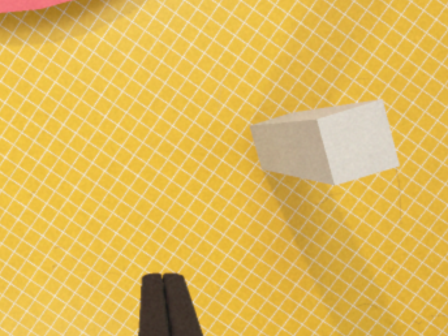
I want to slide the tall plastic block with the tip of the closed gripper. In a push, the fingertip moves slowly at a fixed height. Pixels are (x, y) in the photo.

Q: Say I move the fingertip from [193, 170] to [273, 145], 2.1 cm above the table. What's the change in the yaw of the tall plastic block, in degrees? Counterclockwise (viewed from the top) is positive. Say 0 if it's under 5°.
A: 0
